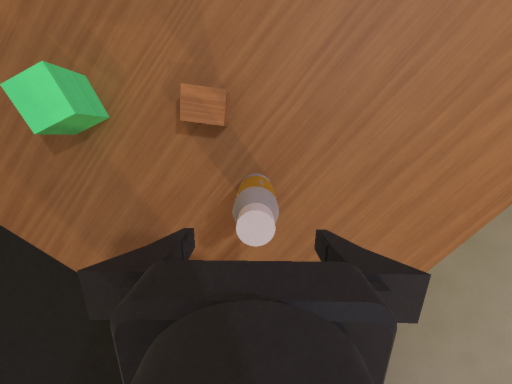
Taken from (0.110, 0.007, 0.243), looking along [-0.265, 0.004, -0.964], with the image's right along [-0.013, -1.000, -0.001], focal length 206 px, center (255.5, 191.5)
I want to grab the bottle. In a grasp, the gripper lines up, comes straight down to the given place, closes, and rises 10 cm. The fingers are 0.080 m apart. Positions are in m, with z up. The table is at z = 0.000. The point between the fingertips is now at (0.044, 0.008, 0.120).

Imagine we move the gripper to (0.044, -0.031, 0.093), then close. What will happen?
A finger hits the bottle on the way in.
